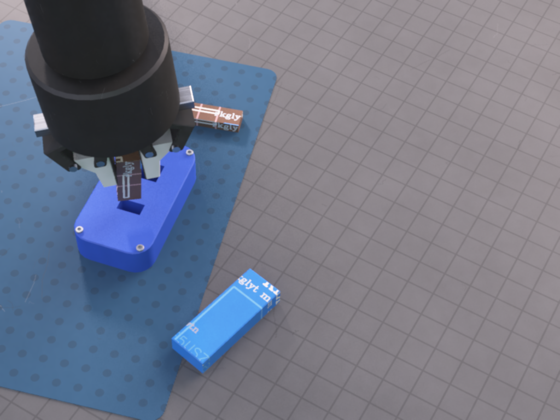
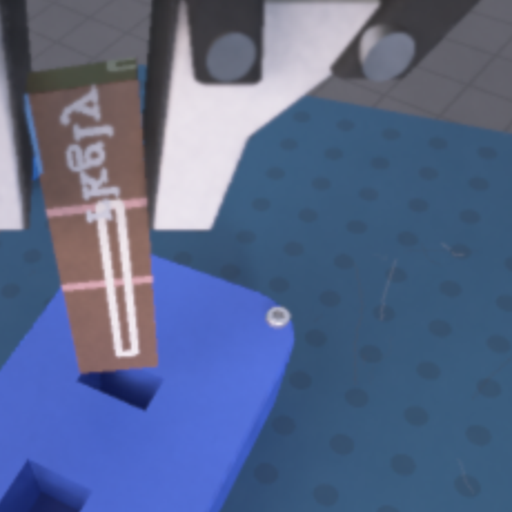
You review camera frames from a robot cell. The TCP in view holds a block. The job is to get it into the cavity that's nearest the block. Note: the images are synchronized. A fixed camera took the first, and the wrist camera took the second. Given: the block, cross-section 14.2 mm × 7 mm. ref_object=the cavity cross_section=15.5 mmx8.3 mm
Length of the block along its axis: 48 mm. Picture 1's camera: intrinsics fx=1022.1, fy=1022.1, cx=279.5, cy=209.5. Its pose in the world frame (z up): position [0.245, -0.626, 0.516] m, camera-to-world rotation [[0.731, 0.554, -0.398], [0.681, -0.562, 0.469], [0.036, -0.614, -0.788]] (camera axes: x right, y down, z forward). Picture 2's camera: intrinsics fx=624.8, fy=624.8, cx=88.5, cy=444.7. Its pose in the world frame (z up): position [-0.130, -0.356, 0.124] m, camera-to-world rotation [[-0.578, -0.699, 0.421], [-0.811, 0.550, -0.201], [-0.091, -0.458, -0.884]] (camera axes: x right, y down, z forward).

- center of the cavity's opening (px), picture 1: (130, 206)
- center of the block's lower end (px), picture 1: (128, 195)
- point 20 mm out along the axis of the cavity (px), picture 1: (128, 186)
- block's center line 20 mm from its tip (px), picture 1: (128, 179)
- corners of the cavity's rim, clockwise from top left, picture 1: (121, 198), (145, 205), (139, 215), (116, 208)
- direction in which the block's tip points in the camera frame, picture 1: [-0.12, 0.45, 0.88]
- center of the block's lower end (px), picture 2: (118, 356)
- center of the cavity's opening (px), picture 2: (120, 380)
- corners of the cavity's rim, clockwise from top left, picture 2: (96, 350), (164, 379), (145, 411), (76, 381)
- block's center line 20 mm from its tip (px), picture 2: (106, 264)
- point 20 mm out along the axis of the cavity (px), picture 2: (114, 315)
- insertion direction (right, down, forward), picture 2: [0.09, 0.46, 0.88]
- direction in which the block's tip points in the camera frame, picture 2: [0.14, 0.63, 0.77]
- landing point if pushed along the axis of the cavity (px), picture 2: (121, 385)
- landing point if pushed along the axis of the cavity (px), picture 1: (130, 205)
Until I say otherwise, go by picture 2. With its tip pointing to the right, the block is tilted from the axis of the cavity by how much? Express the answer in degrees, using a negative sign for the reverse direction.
2
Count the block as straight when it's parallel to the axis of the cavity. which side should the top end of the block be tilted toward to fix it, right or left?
right
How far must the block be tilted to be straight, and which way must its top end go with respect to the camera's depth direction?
12 degrees, top end toward the camera
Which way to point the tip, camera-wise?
Away from the camera.
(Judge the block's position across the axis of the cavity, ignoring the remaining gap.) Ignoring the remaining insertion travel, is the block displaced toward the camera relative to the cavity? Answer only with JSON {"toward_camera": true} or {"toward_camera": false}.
{"toward_camera": true}
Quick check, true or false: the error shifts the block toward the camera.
True
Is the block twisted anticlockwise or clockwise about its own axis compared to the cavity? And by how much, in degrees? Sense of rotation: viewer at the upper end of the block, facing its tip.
30 degrees anticlockwise
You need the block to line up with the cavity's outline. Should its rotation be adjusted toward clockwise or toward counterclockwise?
It should be adjusted toward clockwise.
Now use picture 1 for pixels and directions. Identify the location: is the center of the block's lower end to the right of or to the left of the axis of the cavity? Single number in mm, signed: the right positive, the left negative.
-0.2
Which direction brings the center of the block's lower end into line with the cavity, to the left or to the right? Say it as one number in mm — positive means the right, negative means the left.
0.2
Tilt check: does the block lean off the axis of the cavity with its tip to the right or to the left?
left
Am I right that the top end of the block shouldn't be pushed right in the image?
Yes
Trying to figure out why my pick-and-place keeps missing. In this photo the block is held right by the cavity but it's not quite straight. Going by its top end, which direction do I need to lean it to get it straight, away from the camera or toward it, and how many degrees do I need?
Away from the camera, 12°
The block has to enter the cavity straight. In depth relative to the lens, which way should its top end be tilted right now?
Away from the lens
